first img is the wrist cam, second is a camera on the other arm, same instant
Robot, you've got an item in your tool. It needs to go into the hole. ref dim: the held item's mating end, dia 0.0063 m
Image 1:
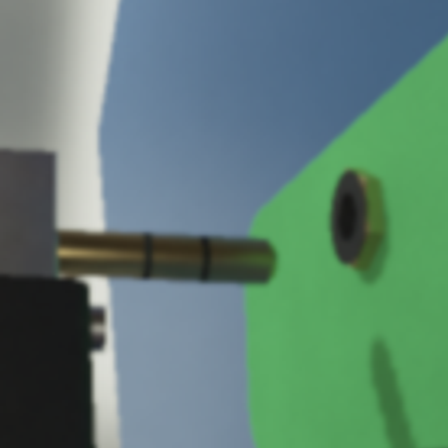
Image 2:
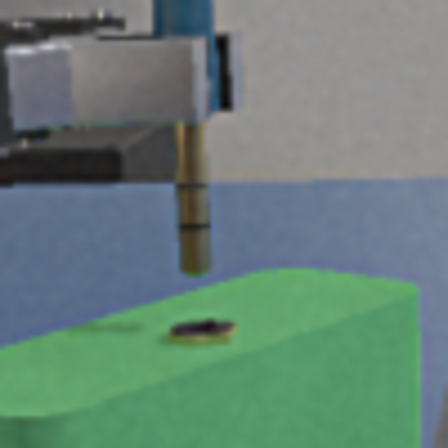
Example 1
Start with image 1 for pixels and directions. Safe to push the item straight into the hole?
Not yet. Move the item 6.5 mm toward the top of the picture and 3.4 mm to the near side. Then guide it straight in.
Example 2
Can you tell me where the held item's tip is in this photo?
[272, 262]
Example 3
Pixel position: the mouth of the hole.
[347, 217]
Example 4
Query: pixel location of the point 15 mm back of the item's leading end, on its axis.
[160, 256]
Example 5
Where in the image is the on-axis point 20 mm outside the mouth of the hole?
[194, 207]
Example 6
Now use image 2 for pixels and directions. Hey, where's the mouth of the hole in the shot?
[202, 327]
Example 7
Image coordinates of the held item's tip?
[196, 274]
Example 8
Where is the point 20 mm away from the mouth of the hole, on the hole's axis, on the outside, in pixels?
[196, 221]
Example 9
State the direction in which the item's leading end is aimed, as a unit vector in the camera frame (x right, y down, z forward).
[0.04, 0.93, 0.37]
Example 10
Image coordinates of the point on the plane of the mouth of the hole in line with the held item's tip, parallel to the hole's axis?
[199, 318]
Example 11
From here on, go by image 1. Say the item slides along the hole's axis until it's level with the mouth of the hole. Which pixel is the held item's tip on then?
[336, 266]
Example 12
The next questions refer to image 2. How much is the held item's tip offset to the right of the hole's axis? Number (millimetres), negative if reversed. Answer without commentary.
-0.6
